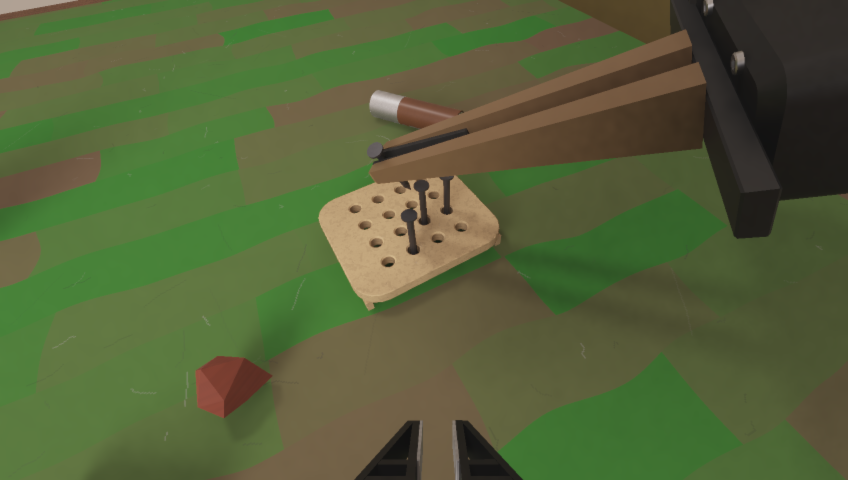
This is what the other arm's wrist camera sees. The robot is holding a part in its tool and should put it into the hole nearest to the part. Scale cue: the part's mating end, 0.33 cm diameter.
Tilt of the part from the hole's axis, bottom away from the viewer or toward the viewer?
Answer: Away
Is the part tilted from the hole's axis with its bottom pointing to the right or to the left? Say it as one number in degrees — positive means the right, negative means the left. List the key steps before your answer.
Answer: Bottom at [410, 189]
30 mm back along its center line: [381, 157]
If it were straight, that would be at [404, 138]
The difference has a component of 25.0 px to the left
At about 2.35 px/mm, that's 25.0 / 2.35 = 10.6 mm
Its back end leans asin(10.6 / 30) = 21° that way, so its bottom points to the right
=> 21
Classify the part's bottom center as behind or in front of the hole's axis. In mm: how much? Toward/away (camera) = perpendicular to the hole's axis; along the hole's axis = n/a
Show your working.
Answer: Bottom at [410, 189], hole at [412, 203]
Gap along the axis ≈ 12.7 mm
Pushed straight in, it lands at [412, 207]
Its miss has a component of 3.6 px toward the viewer
Scale that way ≈ 1.37 px/mm
Offset = 3.6 / 1.37 = 2.6 mm
=> 2.6 mm in front
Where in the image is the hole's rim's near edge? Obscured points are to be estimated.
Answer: [412, 208]
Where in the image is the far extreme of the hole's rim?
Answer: [411, 199]
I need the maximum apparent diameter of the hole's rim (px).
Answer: 12
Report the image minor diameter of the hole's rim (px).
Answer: 8
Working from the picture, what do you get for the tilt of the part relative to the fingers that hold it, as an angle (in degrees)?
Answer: 82
